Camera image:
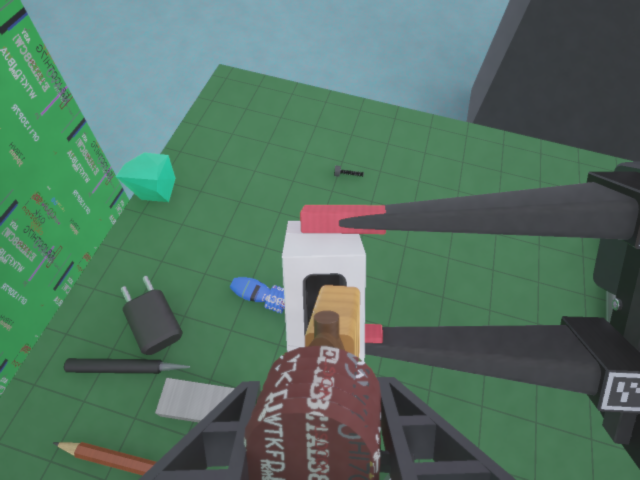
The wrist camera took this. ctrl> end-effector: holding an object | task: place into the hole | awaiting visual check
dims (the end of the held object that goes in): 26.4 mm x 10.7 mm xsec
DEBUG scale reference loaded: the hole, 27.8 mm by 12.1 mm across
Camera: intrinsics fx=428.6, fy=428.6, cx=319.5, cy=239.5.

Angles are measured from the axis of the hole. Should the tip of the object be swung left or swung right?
It should be swung left.
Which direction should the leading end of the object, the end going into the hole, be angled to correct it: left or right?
left
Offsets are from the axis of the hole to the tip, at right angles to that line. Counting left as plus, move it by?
4.4 mm
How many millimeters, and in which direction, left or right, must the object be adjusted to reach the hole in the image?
4.4 mm, left
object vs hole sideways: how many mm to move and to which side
4.4 mm, left
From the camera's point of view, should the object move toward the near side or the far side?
Toward the far side.
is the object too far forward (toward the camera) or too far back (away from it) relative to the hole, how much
too far forward, 6.5 mm
